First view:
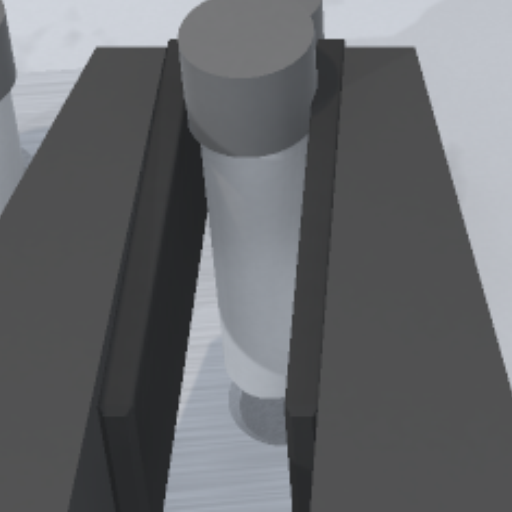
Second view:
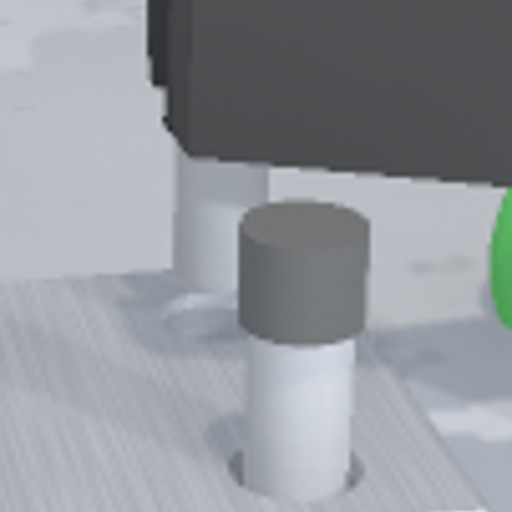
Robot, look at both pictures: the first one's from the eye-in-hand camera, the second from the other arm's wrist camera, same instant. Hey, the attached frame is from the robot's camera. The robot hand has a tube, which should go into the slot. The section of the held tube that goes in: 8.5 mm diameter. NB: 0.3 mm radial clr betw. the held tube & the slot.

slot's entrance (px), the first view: (290, 394)
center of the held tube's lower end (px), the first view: (273, 362)
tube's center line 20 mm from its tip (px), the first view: (260, 201)
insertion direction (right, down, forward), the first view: [0.00, 0.83, 0.56]
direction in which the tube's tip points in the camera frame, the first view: [0.00, 0.82, 0.57]
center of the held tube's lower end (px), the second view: (219, 276)
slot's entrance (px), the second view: (213, 317)
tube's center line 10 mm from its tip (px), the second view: (222, 173)
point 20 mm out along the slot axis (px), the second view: (217, 112)
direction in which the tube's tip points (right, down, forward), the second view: [-0.03, 0.91, 0.41]
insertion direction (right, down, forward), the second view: [-0.02, 0.91, 0.41]
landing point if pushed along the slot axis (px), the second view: (218, 322)
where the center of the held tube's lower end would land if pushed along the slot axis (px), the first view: (276, 397)

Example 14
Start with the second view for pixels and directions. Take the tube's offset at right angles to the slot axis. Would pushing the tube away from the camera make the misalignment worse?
No

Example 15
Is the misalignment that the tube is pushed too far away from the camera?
No
